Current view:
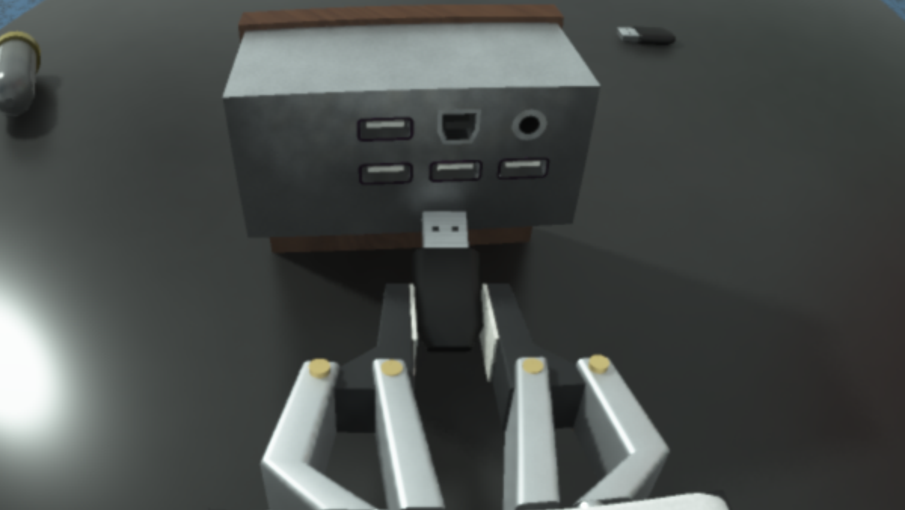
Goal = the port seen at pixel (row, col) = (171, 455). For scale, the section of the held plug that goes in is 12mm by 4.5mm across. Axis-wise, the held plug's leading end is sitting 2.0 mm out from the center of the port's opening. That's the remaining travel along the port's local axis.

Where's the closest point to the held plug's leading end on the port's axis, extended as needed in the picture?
(456, 175)

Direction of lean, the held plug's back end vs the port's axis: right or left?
Left

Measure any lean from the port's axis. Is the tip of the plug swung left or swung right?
It's swung right.

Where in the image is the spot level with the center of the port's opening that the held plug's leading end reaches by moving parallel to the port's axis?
(442, 210)

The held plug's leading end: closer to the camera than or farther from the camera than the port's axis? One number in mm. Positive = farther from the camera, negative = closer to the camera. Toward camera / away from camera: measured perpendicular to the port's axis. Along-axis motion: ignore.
12.7

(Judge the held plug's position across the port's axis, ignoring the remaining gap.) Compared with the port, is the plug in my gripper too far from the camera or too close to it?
It's too far from the camera.

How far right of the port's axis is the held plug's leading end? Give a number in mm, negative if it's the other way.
-5.7

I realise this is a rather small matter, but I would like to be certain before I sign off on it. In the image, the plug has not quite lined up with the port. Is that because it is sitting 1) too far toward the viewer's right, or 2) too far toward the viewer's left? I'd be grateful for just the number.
2

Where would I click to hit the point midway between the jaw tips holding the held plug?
(446, 305)

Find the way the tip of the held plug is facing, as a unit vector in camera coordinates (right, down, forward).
[0.01, -0.82, 0.58]

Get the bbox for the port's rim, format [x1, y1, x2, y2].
[431, 162, 479, 179]

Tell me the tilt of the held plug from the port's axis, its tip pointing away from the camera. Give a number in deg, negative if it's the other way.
-18

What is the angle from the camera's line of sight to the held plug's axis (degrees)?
59

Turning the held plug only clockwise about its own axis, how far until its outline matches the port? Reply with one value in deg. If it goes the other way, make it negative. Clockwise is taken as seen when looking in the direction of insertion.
-1

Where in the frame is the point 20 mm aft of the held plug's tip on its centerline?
(446, 280)

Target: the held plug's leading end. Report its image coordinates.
(443, 215)

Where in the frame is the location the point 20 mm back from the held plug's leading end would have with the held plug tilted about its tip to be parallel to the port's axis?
(452, 265)

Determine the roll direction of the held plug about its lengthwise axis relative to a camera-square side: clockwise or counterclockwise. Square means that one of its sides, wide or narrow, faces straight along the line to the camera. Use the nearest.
Clockwise
